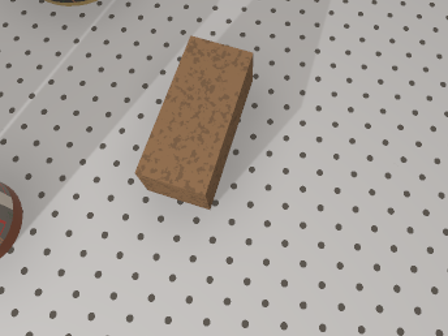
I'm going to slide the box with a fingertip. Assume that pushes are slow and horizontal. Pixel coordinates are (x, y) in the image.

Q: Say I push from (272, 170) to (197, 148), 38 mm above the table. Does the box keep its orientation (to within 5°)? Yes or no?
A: No
